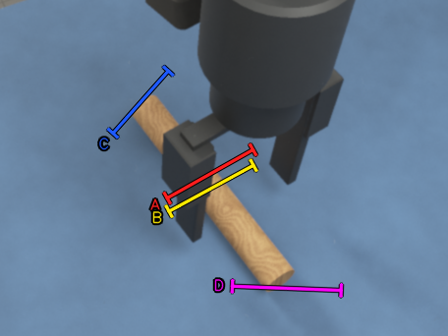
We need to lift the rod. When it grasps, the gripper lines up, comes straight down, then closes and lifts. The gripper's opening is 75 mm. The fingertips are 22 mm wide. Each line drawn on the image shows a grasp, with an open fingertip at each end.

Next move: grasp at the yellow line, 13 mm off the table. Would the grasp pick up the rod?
Yes.
